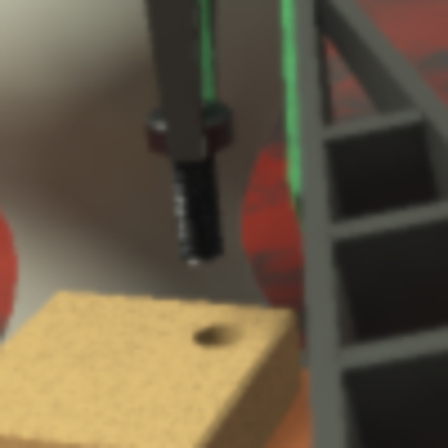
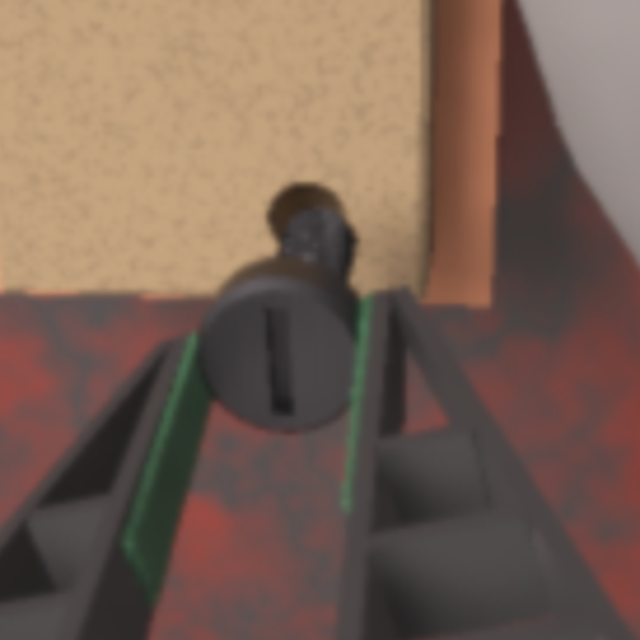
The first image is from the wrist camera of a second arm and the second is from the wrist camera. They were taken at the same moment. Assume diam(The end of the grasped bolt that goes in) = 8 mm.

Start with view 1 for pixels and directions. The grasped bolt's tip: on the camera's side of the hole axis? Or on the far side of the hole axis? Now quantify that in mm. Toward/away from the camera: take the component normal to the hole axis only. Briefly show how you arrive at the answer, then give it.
View 1: leading end at [202, 255], hole at [218, 336]
View 2: leading end at [321, 241], hole at [307, 219]
Let g be the gap along the axis, d the offset away from view 1's camera, and s the offset to the right in view 1
s ≈ -1.7 mm
In view 1 it looks 14.3 mm out along the axis: 0.9 g + 0.43 d = 14.3
In view 2 it looks 1.7 mm out along the axis: 0.4 g - 0.61 d + 0.68 s = 1.7
Solving: g = 13.8 mm, d = 4.4 mm
So: far side, 4.4 mm

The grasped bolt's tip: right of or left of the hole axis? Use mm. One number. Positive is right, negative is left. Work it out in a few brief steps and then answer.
Leading end at [202, 255], hole at [218, 336]
Gap along the axis ≈ 13.8 mm
Pushed straight in, it lands at [208, 326]
Its miss has a component of 9.8 px left
Scale that way ≈ 5.66 px/mm
Offset = 9.8 / 5.66 = 1.7 mm
So: -1.7

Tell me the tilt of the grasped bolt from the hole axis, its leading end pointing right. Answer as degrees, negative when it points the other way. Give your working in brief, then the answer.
Leading end at [202, 255]
10 mm back along its center line: [197, 201]
If it were straight, that would be at [197, 201]
The difference has a component of 0.4 px left
At about 5.79 px/mm, that's 0.4 / 5.79 = 0.1 mm
Its back end leans asin(0.1 / 10) = 1° that way, so its leading end points right
So: 1
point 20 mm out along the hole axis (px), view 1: [210, 230]
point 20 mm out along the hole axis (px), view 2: [281, 295]
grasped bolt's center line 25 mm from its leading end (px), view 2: [282, 354]
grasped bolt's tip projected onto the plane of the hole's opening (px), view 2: [336, 193]
